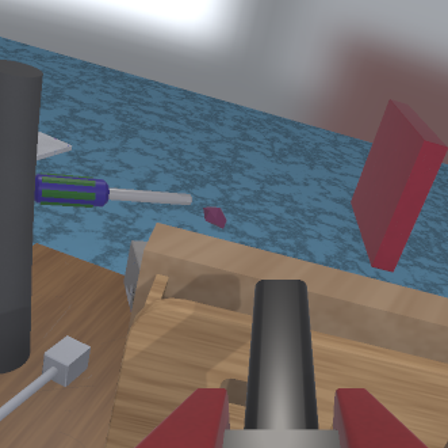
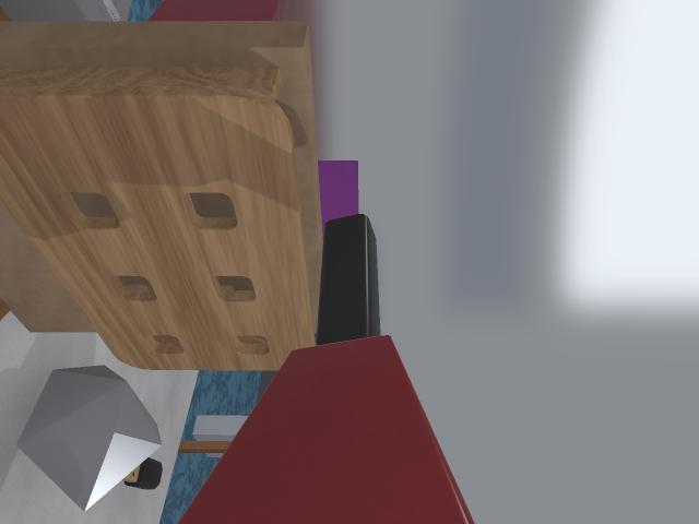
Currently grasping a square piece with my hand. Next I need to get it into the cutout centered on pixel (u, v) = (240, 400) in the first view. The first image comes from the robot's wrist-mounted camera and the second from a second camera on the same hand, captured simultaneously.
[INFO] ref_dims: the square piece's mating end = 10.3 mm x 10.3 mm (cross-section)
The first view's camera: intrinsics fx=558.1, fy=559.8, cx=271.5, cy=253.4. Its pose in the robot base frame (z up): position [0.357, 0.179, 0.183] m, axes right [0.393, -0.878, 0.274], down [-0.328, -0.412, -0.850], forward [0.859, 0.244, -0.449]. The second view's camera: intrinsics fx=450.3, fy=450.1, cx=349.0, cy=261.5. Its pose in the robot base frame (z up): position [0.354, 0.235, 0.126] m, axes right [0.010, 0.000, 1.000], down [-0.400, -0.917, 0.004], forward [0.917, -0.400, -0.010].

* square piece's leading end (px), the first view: (281, 301)
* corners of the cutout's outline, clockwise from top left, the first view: (223, 377), (270, 387), (257, 422), (212, 412)
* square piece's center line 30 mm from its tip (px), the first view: (281, 409)
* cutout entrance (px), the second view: (210, 212)
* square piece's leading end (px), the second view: (350, 233)
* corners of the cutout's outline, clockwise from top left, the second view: (180, 193), (229, 193), (238, 229), (193, 229)
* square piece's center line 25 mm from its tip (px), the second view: (349, 324)
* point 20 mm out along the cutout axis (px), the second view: (189, 275)
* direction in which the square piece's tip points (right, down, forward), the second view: [0.01, -0.73, 0.68]
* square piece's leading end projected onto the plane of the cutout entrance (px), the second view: (350, 213)
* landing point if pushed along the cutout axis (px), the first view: (281, 283)
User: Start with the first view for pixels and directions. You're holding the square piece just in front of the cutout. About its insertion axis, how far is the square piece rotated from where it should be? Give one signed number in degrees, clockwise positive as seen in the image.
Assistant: -16°
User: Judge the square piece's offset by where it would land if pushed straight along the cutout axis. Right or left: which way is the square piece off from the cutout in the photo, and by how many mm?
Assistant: Right, 7.5 mm
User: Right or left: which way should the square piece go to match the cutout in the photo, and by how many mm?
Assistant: Left, 7.5 mm
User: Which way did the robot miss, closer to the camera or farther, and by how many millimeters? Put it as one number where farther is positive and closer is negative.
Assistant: -32.6 mm
